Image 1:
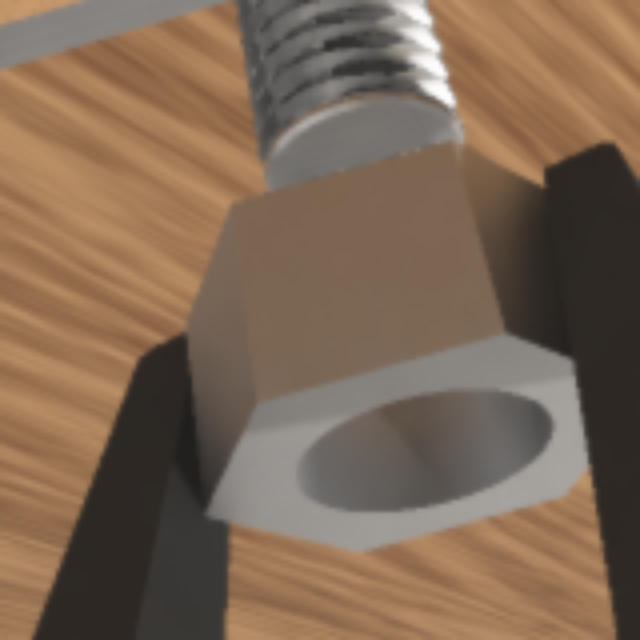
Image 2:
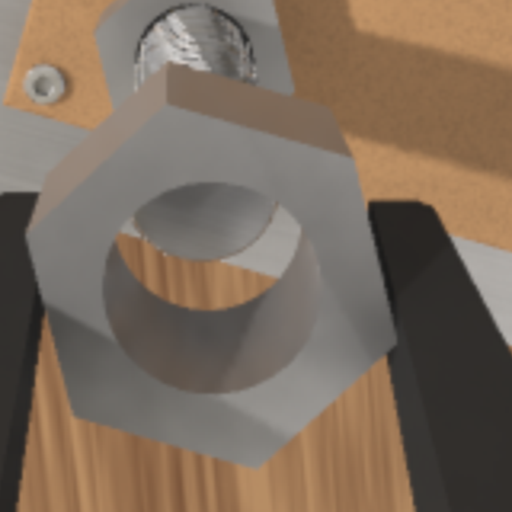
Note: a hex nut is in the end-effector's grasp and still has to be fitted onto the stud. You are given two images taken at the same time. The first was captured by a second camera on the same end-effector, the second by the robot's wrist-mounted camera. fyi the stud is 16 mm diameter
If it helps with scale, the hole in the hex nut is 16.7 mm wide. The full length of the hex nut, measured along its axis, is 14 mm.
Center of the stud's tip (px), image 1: (366, 165)
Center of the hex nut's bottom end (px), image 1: (383, 263)
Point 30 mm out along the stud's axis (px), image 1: (461, 593)
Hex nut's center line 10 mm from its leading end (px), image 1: (413, 399)
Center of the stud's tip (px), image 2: (201, 186)
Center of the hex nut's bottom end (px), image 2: (207, 218)
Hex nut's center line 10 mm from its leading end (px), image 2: (210, 268)
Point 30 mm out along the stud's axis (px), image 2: (210, 345)
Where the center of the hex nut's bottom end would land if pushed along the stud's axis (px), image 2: (205, 186)
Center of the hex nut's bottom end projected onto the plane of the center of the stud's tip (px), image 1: (362, 167)
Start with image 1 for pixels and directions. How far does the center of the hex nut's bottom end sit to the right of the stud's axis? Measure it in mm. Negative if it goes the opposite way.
-0.3
